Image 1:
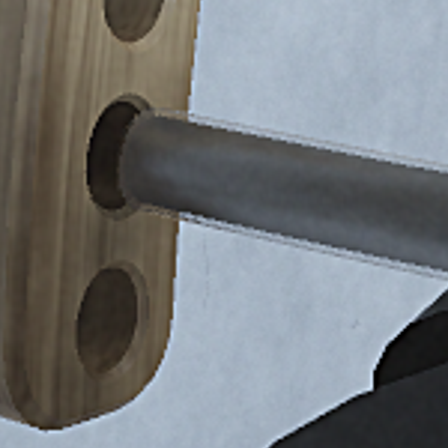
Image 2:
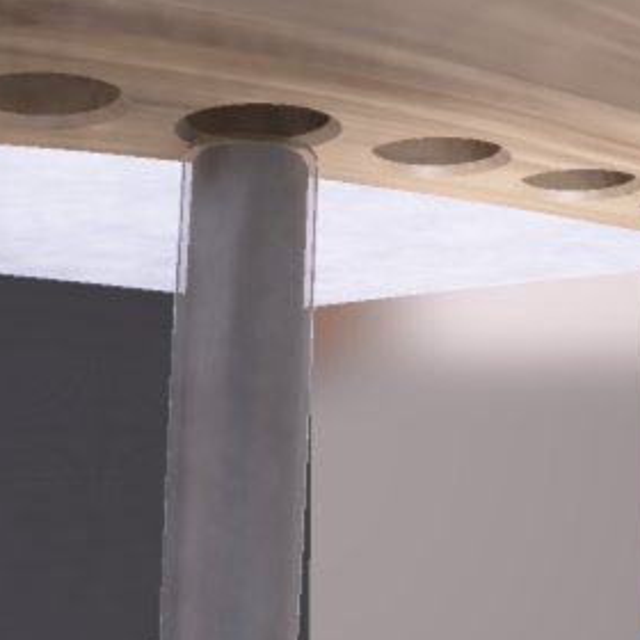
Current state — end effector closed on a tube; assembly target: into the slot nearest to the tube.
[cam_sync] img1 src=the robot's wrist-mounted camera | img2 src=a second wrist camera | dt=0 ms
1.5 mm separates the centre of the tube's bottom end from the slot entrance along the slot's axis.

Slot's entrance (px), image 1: [124, 157]
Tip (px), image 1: [142, 157]
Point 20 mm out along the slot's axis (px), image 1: [256, 181]
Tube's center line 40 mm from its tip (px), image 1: [426, 217]
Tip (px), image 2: [251, 149]
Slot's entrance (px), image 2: [258, 129]
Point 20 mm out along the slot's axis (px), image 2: [258, 335]
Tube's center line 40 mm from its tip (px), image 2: [232, 562]
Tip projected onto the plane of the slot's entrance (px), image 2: [251, 134]
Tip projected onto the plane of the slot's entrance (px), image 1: [132, 155]
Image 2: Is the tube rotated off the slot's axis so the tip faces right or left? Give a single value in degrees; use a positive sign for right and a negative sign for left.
3
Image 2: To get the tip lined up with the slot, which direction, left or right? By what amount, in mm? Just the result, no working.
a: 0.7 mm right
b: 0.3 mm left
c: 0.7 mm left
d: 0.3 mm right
a
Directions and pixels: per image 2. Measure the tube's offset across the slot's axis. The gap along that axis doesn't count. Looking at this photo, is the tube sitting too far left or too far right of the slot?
It's sitting too far left.
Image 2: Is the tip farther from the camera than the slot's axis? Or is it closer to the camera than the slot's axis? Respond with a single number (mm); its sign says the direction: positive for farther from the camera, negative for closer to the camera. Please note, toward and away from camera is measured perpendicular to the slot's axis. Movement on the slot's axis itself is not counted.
1.6
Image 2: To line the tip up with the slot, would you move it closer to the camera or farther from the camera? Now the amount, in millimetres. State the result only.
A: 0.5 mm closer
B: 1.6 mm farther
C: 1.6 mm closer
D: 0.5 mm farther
C
